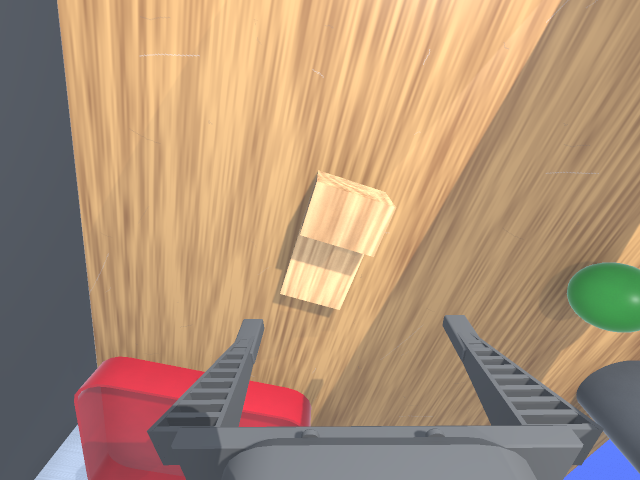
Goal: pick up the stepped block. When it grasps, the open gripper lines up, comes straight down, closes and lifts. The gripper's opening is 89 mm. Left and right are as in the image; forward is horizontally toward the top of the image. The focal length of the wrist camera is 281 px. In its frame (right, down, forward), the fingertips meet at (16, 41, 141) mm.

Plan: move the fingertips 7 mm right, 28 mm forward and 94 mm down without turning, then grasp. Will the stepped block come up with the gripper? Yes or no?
Yes

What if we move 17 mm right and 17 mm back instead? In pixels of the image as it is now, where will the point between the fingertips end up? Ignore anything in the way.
(382, 348)

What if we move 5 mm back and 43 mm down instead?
(346, 281)
